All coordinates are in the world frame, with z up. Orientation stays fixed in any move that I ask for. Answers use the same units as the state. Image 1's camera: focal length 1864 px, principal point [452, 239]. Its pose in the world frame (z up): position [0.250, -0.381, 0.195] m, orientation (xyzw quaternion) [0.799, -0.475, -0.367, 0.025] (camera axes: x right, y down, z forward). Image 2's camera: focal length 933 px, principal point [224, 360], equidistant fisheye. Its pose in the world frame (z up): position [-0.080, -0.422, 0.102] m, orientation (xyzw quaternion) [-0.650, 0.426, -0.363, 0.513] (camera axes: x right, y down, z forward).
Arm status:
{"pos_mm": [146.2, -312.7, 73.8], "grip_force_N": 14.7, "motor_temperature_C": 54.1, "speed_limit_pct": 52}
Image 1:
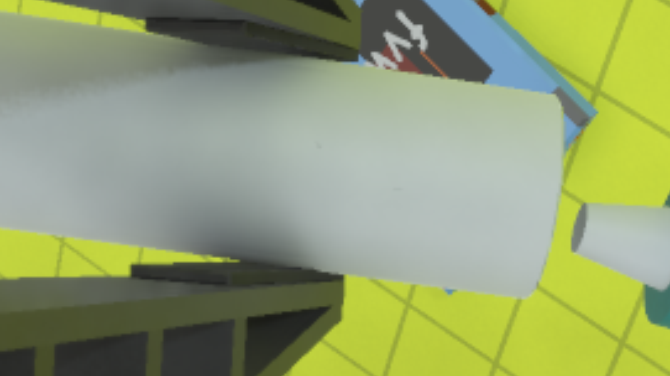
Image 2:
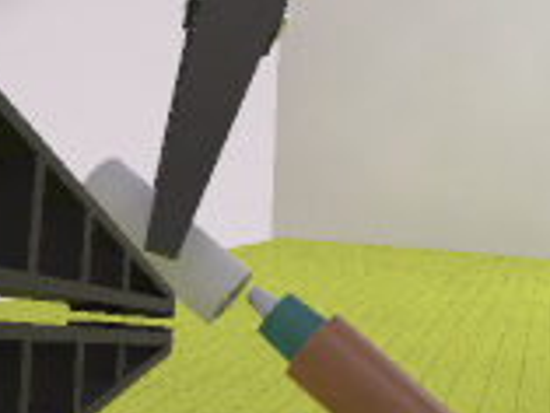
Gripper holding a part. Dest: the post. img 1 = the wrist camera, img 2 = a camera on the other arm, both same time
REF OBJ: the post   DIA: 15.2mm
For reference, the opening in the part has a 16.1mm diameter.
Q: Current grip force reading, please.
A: 14.7 N
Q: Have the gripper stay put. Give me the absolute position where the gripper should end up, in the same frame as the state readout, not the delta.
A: [146.2, -312.7, 73.8]
